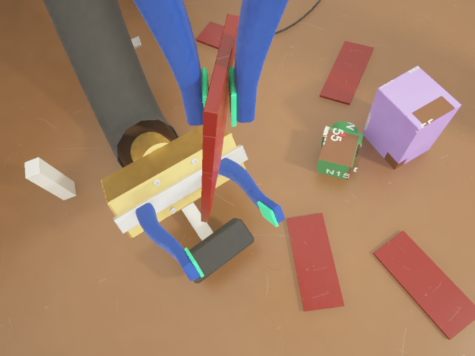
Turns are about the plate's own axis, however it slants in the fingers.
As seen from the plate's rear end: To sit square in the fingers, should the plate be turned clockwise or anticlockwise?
anticlockwise
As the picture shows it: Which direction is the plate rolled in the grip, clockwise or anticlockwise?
clockwise
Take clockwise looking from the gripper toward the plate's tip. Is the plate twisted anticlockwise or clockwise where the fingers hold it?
clockwise
